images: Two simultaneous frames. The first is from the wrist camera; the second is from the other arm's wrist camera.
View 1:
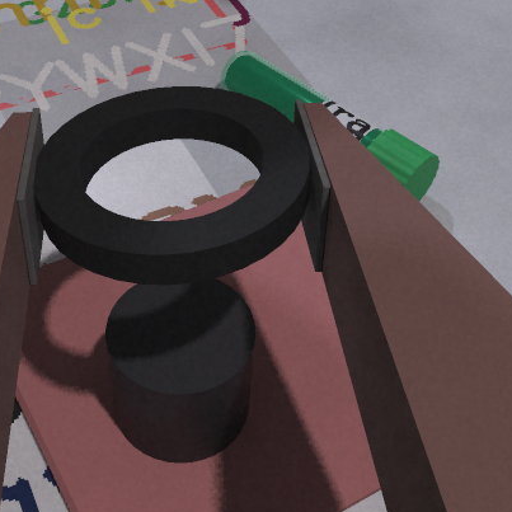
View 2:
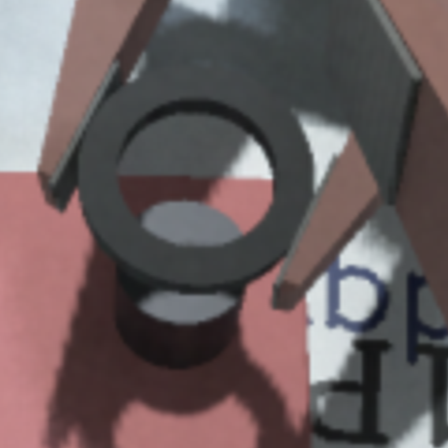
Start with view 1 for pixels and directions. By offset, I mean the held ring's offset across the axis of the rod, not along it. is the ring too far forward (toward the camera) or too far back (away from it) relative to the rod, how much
too far back, 1.3 mm

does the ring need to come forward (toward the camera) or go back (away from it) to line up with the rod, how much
forward, 1.3 mm

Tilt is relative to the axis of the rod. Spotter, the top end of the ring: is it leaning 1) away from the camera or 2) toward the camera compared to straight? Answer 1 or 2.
1

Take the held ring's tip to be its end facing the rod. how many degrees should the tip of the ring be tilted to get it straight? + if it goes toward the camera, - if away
-6°

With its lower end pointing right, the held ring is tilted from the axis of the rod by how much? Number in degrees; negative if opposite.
+4

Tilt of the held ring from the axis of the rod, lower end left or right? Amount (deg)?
Right, 4°
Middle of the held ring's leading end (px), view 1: x=174, y=191
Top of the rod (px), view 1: x=180, y=329
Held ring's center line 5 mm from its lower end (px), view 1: x=171, y=161
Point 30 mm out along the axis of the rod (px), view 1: x=179, y=191
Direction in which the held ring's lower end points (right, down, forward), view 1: [0.05, 0.76, 0.65]
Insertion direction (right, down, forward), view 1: [-0.02, 0.69, 0.73]
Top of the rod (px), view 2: x=183, y=260
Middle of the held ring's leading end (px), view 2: x=194, y=184
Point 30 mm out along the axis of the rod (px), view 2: x=195, y=171
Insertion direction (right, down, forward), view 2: [0.05, 0.53, 0.85]
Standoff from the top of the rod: 28.7 mm
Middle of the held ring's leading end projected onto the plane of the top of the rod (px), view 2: x=183, y=268
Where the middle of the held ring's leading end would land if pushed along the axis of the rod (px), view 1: x=176, y=322

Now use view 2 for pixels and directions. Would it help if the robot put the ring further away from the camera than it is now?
Yes
